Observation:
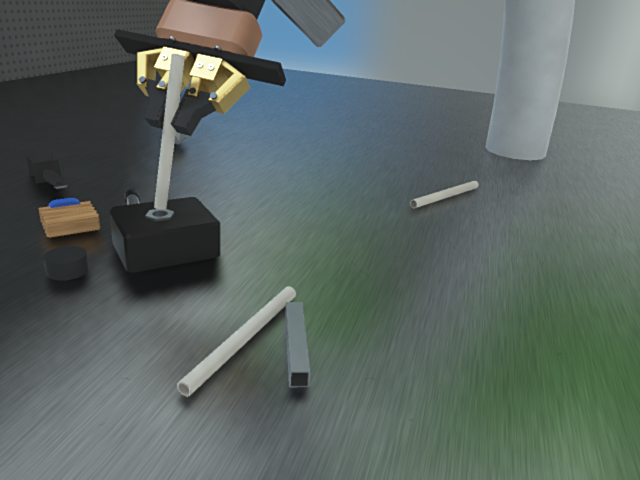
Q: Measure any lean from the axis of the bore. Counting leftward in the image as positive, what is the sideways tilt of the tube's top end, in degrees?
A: -9°
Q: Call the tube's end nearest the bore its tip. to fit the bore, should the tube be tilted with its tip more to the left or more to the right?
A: right
